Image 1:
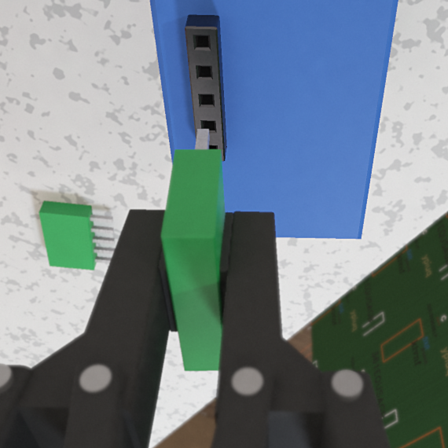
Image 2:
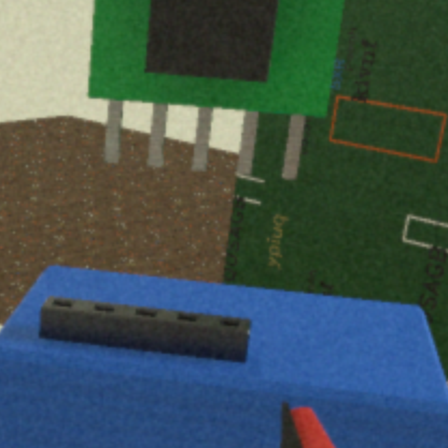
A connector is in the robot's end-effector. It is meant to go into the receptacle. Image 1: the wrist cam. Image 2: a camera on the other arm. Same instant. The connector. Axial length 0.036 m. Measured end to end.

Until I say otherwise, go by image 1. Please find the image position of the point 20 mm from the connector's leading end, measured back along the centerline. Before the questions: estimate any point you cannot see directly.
(202, 253)

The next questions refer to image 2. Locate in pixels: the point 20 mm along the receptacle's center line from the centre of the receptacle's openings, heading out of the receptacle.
(156, 208)

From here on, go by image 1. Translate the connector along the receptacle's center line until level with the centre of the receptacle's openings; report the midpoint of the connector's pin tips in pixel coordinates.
(218, 122)

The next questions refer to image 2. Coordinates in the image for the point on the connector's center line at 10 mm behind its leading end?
(205, 112)

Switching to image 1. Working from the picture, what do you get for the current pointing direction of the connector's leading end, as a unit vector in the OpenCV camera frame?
[-0.03, -0.71, 0.71]

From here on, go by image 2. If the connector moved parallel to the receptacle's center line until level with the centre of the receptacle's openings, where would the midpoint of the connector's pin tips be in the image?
(182, 312)

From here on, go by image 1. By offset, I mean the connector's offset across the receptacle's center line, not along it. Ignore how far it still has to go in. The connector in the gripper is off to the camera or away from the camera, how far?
Away from the camera, 6.1 mm.

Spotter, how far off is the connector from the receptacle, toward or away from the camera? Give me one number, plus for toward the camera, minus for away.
-6.1 mm

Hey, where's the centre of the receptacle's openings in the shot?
(206, 100)

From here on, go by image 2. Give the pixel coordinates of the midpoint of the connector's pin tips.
(199, 169)

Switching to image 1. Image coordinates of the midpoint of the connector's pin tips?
(208, 190)

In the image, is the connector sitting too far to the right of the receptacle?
Yes

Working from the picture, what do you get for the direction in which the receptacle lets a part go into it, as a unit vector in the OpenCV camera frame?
[0.01, -0.71, 0.71]

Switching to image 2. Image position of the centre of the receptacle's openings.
(146, 312)

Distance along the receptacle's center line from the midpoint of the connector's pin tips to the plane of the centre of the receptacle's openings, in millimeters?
27.2 mm

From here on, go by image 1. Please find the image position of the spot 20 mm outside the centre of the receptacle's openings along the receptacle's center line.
(198, 148)

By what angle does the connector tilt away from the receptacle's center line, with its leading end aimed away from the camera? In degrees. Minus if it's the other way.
0.6
